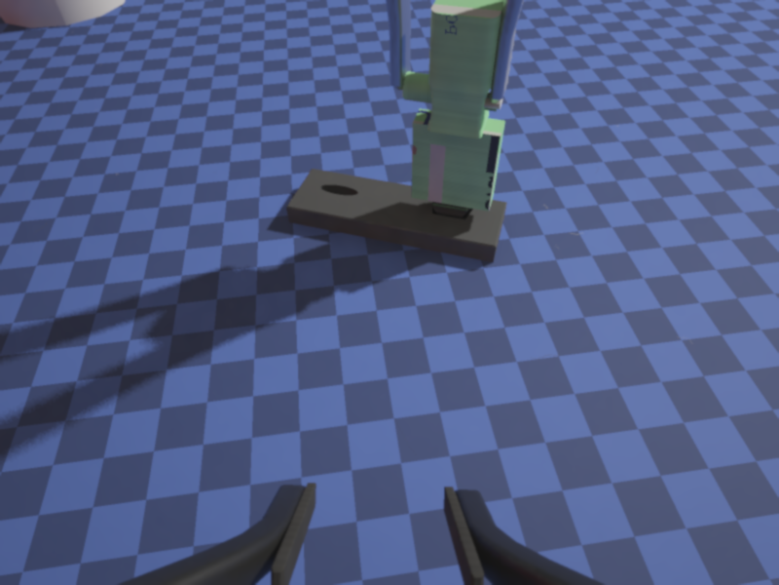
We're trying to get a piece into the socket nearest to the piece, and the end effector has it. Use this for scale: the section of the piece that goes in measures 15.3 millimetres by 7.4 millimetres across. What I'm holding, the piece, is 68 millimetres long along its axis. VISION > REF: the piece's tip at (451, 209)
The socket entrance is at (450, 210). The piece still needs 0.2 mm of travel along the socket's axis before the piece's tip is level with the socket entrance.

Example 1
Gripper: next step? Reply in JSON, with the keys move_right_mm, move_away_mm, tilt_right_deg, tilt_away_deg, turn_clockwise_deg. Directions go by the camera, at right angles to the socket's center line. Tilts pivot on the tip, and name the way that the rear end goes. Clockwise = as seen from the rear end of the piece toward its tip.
{"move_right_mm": 0.0, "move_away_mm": 0.0, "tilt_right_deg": 0, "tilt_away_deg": 0, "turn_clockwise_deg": 0}
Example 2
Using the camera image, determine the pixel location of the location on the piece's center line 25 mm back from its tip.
(456, 148)
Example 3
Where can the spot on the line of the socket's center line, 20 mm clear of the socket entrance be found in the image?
(455, 162)
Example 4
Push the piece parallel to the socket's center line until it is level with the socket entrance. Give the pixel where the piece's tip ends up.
(450, 210)
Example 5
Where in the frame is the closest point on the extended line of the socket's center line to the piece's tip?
(451, 209)
